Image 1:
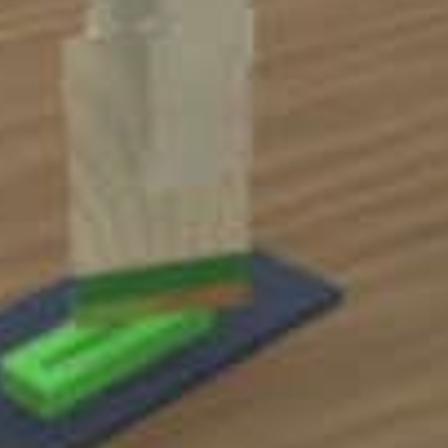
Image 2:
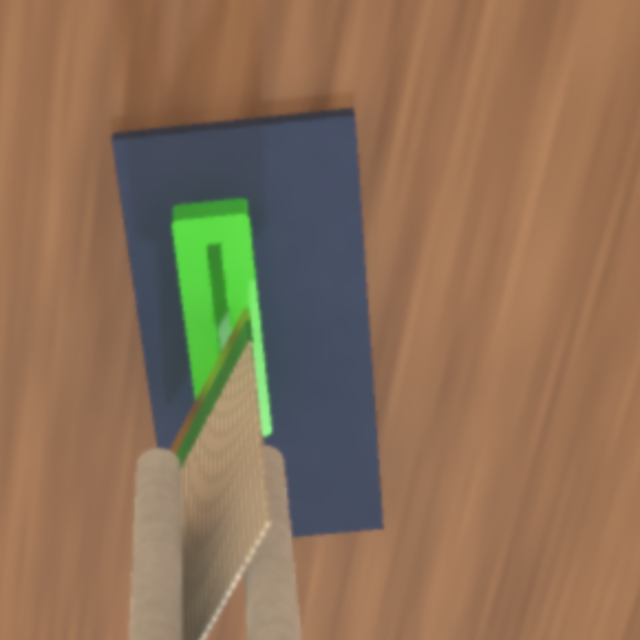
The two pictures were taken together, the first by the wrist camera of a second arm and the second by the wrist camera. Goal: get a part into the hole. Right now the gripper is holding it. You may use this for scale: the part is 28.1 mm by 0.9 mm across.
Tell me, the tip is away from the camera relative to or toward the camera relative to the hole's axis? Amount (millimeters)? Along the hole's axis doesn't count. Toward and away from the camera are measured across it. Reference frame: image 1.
away, 4 mm

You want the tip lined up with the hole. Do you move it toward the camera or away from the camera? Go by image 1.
toward

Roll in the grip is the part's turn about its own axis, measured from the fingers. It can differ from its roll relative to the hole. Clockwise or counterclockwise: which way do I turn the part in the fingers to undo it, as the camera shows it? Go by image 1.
counterclockwise

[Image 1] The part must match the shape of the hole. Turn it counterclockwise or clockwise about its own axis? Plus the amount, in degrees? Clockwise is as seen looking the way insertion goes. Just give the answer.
counterclockwise, 30.8°

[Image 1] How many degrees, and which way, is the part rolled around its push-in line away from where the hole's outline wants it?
30.8° clockwise.

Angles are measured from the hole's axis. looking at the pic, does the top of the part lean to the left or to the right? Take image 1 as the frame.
left

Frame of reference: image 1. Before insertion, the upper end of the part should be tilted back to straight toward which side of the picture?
Right

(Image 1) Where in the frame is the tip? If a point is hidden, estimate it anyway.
(160, 314)

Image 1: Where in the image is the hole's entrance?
(109, 329)

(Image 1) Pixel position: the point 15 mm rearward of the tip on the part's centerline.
(159, 235)

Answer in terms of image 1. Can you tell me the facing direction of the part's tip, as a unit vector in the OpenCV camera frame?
[0.11, 0.87, 0.48]

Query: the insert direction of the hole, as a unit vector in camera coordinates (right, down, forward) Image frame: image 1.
[0.06, 0.88, 0.47]

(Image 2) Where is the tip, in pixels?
(207, 384)

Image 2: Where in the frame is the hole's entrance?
(223, 332)

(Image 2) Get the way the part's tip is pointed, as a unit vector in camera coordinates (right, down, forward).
[-0.02, -0.37, 0.93]

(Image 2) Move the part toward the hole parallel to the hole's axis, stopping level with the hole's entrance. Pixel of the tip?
(207, 381)

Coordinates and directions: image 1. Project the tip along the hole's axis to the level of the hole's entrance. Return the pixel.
(160, 318)
